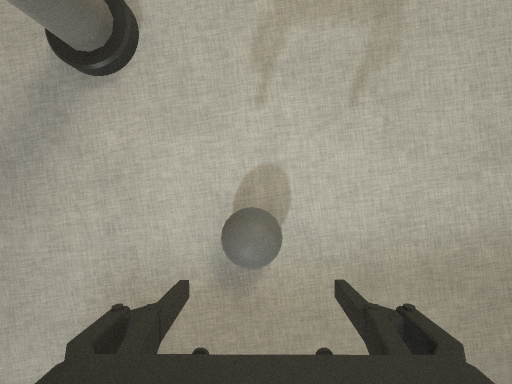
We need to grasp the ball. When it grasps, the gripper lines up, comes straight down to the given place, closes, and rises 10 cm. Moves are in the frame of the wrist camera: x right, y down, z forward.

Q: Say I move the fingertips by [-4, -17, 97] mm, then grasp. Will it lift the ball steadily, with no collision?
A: Yes.
